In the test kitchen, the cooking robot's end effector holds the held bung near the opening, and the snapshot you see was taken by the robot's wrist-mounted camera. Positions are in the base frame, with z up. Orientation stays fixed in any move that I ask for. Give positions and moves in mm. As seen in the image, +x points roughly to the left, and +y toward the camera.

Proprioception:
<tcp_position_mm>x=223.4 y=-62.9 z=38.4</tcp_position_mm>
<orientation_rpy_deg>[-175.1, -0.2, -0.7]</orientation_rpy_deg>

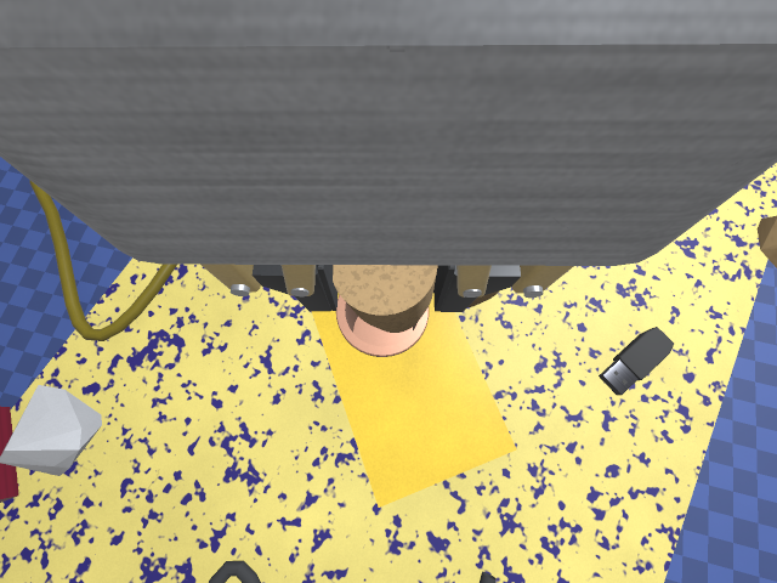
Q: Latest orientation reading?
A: [-175.1, -0.2, -0.7]
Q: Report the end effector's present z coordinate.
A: 38.4
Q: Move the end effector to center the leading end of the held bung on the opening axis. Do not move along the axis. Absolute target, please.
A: x=228.3 y=-62.7 z=38.4
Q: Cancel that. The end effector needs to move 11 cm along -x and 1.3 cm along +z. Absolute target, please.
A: x=113.4 y=-62.9 z=51.4
